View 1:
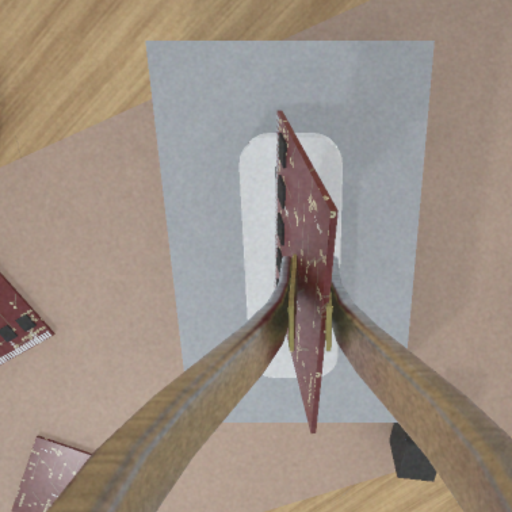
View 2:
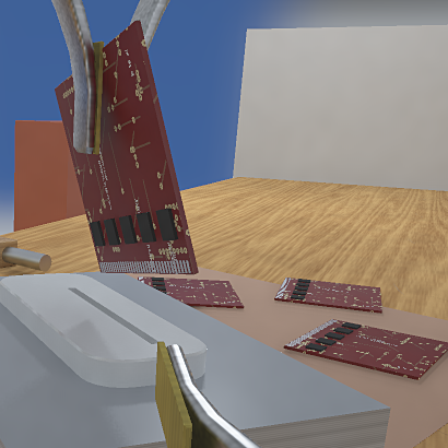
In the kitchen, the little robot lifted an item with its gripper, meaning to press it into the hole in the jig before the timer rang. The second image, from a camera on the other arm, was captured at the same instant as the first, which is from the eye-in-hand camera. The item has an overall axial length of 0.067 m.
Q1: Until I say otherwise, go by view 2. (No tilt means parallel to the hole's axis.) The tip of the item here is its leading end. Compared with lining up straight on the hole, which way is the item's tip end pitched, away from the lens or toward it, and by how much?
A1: Toward the lens, 6°
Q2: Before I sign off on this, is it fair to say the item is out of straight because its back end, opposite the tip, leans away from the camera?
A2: Yes
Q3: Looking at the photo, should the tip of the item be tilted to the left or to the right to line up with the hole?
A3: To the left.
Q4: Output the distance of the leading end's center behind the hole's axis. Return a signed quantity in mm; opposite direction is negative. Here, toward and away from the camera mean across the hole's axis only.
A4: -23
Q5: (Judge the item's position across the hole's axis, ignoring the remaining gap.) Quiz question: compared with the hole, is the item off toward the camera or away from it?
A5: Toward it
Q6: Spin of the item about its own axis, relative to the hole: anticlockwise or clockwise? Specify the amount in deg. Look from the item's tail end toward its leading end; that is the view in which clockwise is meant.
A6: Clockwise, 2 degrees
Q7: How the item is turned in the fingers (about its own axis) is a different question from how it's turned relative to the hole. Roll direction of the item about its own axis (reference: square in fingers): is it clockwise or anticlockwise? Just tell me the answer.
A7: Clockwise
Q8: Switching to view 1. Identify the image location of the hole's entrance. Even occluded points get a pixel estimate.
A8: [281, 252]
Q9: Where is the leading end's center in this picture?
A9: [277, 208]
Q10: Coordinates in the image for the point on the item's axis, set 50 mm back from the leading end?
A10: [307, 297]
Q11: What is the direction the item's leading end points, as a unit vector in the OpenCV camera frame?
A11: [-0.22, -0.53, 0.82]
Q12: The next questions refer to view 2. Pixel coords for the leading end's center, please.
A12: [142, 273]
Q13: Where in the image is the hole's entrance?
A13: [108, 312]
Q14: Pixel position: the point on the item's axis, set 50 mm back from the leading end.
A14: [104, 115]
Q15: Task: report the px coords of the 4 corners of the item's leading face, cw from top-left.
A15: [102, 272], [106, 271], [196, 273], [191, 274]
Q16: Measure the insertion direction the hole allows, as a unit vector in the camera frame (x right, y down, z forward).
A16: [-0.03, 0.96, 0.27]
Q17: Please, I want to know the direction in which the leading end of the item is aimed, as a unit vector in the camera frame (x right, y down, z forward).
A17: [0.25, 0.96, 0.14]
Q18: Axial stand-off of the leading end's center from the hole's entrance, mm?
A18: 20 mm
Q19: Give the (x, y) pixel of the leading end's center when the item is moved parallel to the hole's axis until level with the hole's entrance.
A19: [138, 332]
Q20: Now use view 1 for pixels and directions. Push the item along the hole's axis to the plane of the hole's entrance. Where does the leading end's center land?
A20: [281, 194]
